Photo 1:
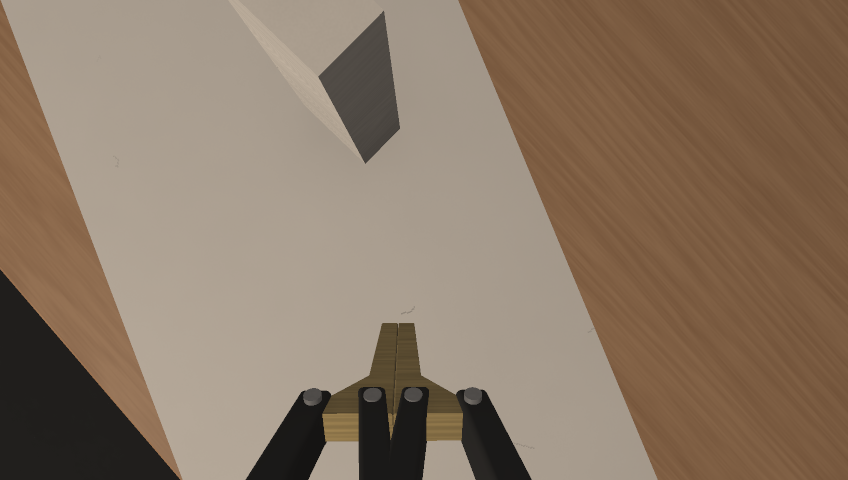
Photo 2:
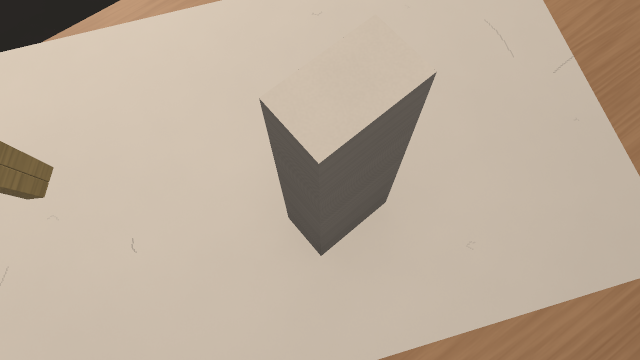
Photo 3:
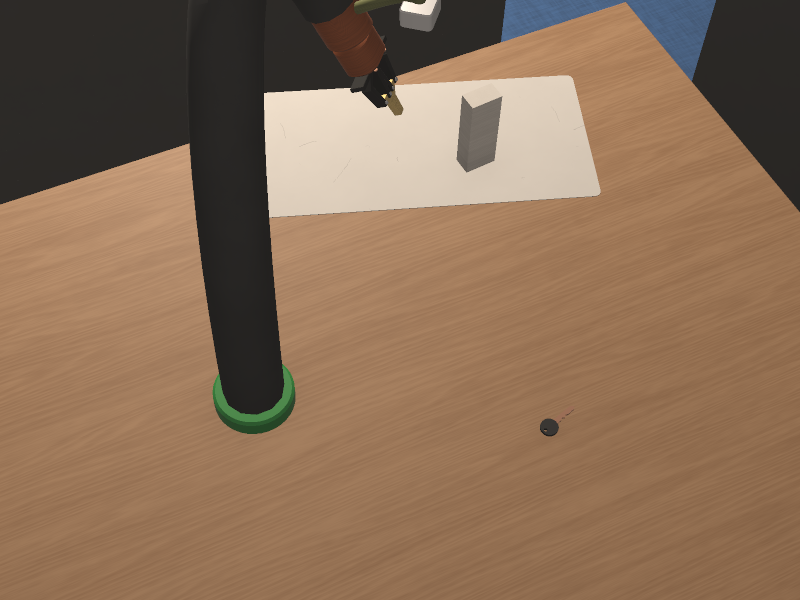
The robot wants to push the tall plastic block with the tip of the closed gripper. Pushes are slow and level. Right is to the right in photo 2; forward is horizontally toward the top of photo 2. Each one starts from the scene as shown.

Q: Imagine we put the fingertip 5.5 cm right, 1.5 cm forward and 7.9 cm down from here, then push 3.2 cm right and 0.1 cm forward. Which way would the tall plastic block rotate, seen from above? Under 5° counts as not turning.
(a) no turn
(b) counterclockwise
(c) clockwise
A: b

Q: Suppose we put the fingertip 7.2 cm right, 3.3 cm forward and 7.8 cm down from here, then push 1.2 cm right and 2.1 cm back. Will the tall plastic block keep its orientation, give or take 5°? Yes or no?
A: No

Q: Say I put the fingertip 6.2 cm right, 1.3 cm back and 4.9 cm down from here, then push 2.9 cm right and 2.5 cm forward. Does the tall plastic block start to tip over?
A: No
